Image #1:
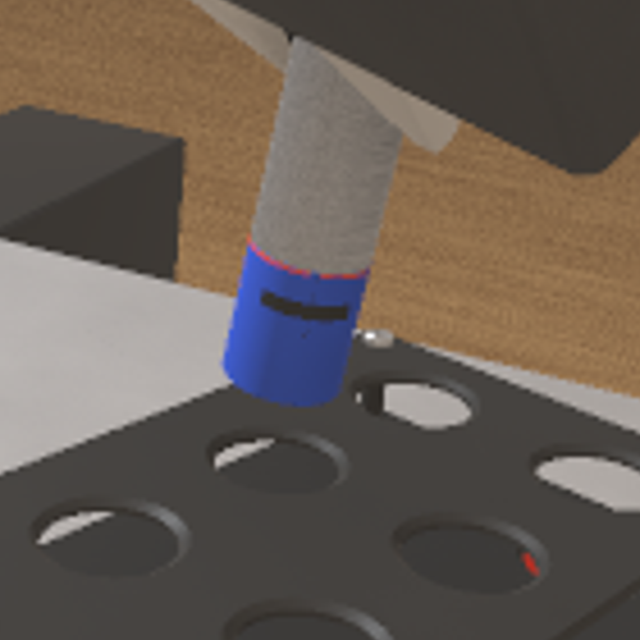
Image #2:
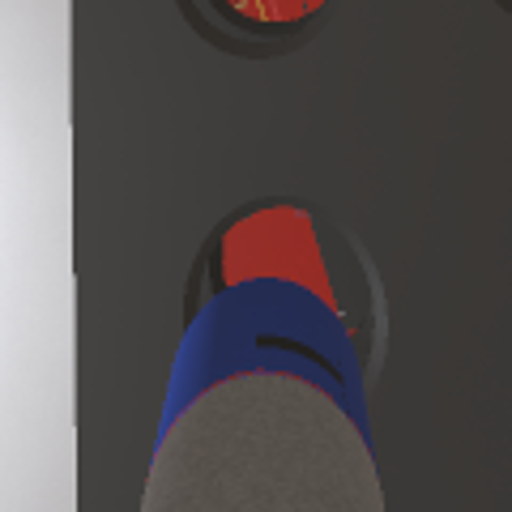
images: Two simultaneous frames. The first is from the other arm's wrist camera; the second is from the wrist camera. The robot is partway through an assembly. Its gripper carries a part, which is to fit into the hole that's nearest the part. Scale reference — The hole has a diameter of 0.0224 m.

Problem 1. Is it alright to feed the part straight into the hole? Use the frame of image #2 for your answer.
No. Swing the part's rear end 6 deg left and 5 deg away from the camera, pivoting on its tip. Shift the part 1.0 mm towards the camera. Then slide it straight in.
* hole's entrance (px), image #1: (277, 459)
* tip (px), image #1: (281, 376)
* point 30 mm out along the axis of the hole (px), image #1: (292, 301)
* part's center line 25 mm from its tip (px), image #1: (311, 246)
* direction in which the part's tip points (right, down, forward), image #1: [-0.20, 0.92, 0.33]
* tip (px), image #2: (266, 394)
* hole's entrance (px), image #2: (284, 317)
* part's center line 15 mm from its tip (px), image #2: (264, 467)
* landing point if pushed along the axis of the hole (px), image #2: (283, 327)
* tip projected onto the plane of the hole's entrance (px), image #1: (272, 460)
